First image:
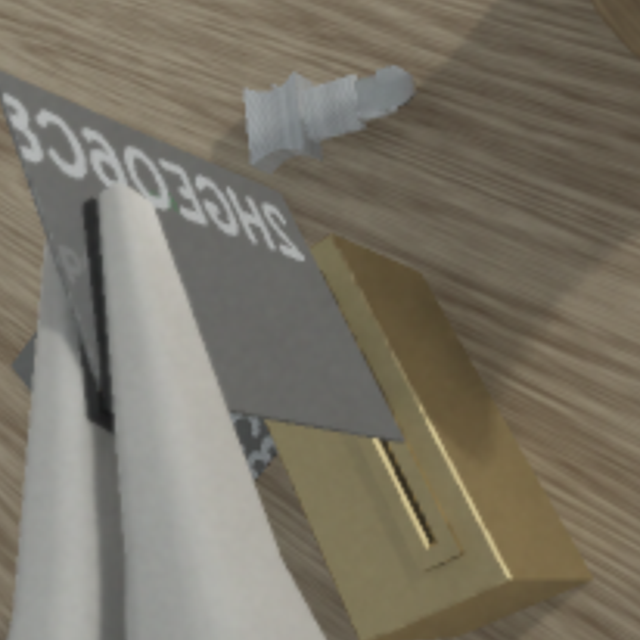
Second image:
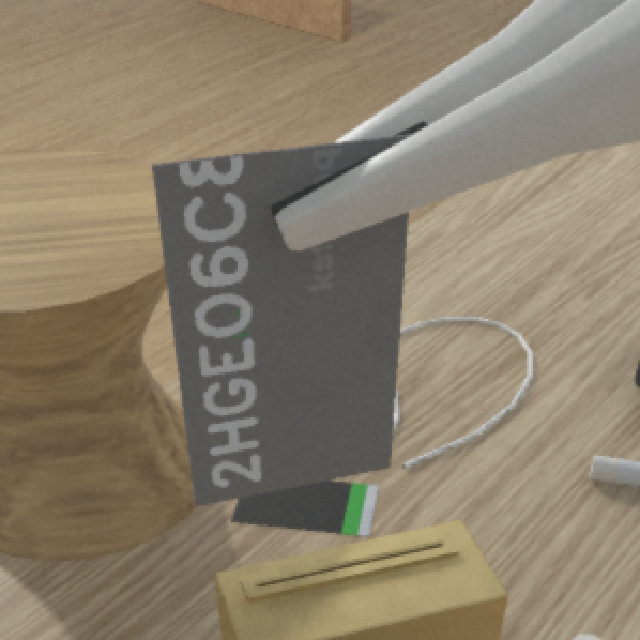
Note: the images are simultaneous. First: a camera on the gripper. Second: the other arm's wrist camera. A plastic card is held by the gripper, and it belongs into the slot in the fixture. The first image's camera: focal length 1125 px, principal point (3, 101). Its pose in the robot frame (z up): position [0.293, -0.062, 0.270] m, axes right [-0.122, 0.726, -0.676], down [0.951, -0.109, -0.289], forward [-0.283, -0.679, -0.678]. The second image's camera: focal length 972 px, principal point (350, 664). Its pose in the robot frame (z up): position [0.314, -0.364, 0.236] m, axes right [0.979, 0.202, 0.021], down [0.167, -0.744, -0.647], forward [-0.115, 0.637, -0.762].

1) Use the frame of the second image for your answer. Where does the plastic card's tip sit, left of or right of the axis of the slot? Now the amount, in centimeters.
1.6 cm left

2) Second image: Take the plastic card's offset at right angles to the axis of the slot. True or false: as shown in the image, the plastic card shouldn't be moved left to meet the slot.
True

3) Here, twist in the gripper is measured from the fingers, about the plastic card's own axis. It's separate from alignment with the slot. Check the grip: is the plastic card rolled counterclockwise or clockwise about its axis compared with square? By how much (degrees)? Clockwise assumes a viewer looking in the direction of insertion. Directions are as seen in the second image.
0.0°

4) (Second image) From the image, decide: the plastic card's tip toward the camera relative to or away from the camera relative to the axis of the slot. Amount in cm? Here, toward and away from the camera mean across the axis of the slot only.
0.7 cm away

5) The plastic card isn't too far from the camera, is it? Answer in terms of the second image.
Yes, it is.
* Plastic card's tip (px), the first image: (337, 309)
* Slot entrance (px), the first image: (365, 409)
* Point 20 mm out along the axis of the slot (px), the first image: (316, 398)
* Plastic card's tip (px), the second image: (294, 486)
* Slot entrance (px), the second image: (351, 563)
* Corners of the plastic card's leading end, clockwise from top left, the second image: (200, 504), (384, 467), (385, 469), (201, 506)
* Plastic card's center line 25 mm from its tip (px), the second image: (293, 407)
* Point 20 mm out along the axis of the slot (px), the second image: (353, 507)
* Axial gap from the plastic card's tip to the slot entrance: 2.1 cm
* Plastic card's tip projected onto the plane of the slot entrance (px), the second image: (296, 544)
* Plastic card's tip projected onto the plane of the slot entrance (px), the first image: (385, 326)
